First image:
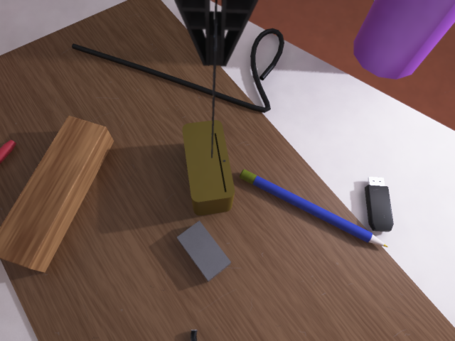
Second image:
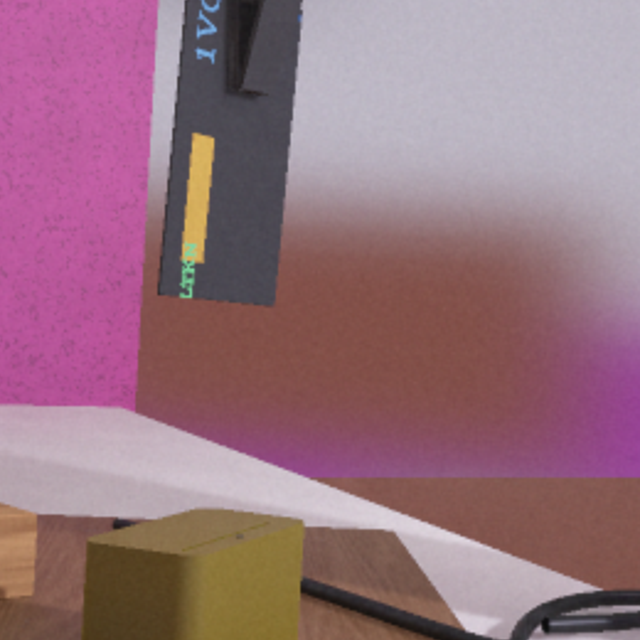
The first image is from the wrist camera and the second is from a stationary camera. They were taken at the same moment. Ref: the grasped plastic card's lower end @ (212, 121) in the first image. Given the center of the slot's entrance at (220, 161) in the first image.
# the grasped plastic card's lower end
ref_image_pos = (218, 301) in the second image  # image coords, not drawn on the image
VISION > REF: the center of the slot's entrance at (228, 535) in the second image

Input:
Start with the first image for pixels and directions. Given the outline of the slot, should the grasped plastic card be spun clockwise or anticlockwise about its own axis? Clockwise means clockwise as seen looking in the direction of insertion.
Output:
Anticlockwise
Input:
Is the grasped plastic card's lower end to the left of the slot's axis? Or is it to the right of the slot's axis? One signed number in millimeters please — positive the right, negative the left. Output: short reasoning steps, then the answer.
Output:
Tip at (212, 121), slot at (220, 161)
Gap along the axis ≈ 63.5 mm
Pushed straight in, it lands at (212, 163)
Its miss has a component of 7.9 px to the left
Scale that way ≈ 1.21 px/mm
Offset = 7.9 / 1.21 = 6.5 mm
So: -6.5
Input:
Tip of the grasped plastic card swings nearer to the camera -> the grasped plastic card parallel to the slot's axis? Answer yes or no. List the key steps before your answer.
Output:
If it were straight, the grasped plastic card would be seen about 32° from end-on
It's seen about 35° from end-on
Its tail end leans 35 - 32 = 3° further from the camera, so its tip points nearer to the camera
So: No
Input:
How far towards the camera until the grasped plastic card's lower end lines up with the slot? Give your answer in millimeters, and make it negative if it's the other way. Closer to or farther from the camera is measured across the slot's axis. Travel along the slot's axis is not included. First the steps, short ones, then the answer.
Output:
The first image: tip at (212, 121), slot at (220, 161)
The second image: tip at (218, 301), slot at (228, 535)
Let g be the gap along the axis, d the offset away from the first image's camera, and s the offset to the right in the first image
s ≈ -6.6 mm
In the first image it looks 25.5 mm out along the axis: 0.43 g + 0.9 d + 0.03 s = 25.5
In the second image it looks 62.9 mm out along the axis: 0.98 g + 0.14 d - 0.1 s = 62.9
Solving: g = 63.8 mm, d = -1.9 mm
So: -1.9
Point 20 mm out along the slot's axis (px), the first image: (220, 150)
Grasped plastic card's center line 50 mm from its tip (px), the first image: (214, 66)
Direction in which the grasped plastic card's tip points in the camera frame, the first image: [-0.06, 0.44, 0.89]
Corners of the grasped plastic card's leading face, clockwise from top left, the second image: (160, 295), (162, 295), (271, 306), (269, 306)
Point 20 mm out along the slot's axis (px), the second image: (232, 462)
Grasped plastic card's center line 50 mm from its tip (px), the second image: (236, 118)
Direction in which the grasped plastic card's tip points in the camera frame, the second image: [-0.09, 1.00, -0.02]
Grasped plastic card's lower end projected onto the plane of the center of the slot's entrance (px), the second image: (205, 533)
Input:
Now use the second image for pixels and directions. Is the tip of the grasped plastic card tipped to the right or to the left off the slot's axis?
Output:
Left
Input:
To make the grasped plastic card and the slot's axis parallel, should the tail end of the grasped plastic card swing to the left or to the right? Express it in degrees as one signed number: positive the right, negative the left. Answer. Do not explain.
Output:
-2
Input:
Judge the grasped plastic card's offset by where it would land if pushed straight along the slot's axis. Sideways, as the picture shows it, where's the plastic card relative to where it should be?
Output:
Too far left
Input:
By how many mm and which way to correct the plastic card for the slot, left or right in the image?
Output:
6.2 mm right
